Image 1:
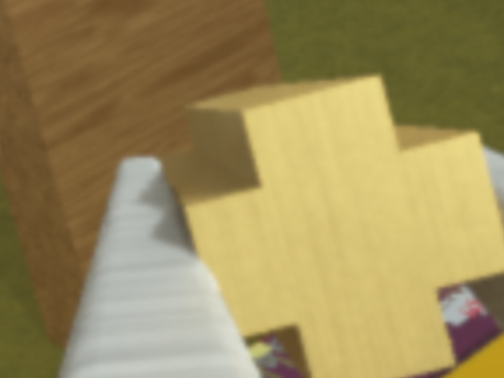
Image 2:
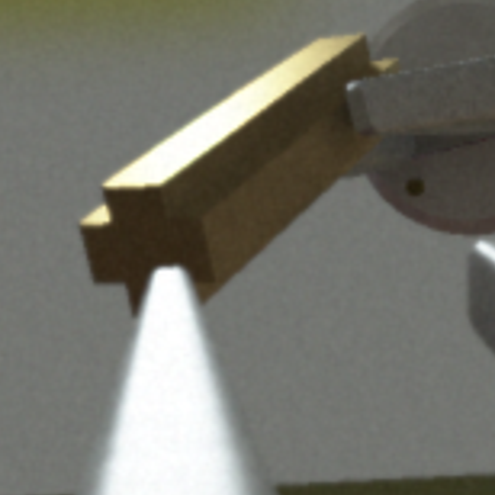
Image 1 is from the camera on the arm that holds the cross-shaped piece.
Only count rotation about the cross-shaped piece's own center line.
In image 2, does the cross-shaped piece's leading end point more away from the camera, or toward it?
Toward
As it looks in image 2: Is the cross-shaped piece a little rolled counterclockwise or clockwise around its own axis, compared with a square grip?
Clockwise
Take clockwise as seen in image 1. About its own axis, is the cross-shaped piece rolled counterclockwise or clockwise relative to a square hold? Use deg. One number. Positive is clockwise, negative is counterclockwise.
-10
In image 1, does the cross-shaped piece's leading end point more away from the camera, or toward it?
Away
